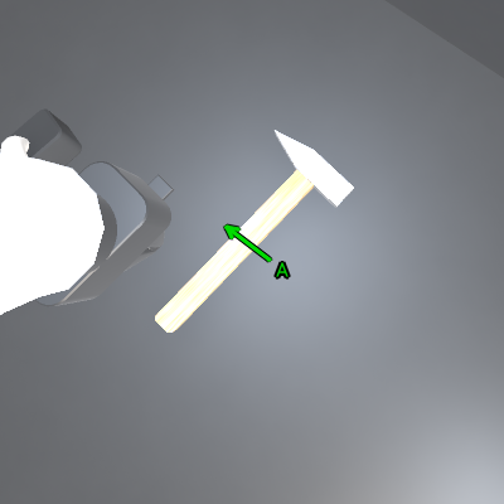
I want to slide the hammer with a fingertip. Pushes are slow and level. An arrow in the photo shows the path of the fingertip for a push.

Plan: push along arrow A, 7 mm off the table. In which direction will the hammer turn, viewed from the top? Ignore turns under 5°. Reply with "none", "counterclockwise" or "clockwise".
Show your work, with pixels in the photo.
The push goes from (269, 259) to (226, 227).
In the photo, it goes mostly left.
The center of mass is at (306, 180).
The push's line passes below the center of mass.
Pushing left, below the center of mass, turns it clockwise.
Answer: clockwise
